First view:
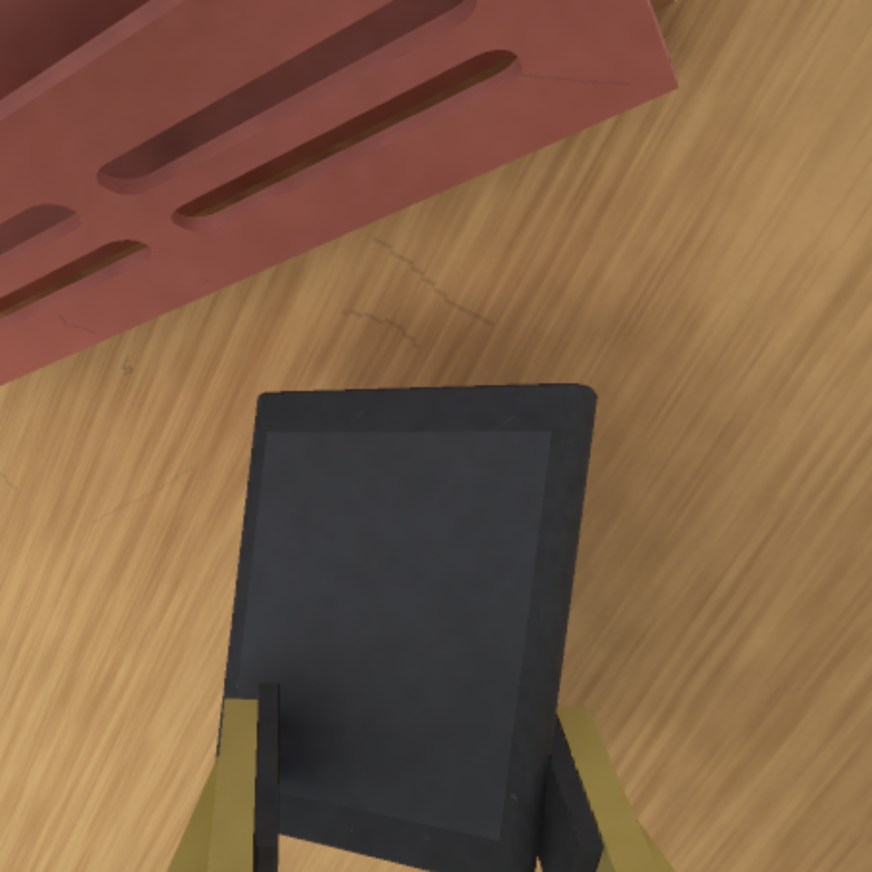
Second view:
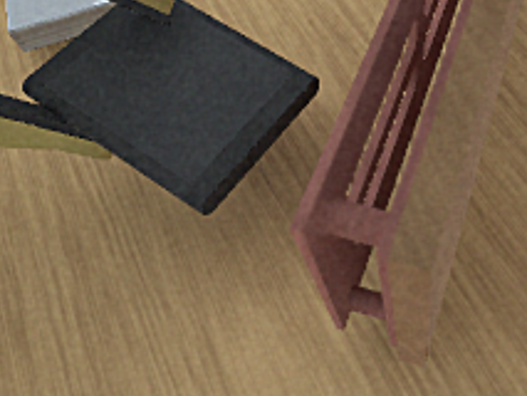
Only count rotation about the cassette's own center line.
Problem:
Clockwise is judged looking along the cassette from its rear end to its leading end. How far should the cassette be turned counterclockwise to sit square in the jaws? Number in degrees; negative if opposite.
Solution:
-31
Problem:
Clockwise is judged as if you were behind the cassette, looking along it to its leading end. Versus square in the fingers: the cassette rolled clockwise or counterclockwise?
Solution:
Counterclockwise
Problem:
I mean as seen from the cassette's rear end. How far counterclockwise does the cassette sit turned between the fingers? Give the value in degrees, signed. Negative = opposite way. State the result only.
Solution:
+31
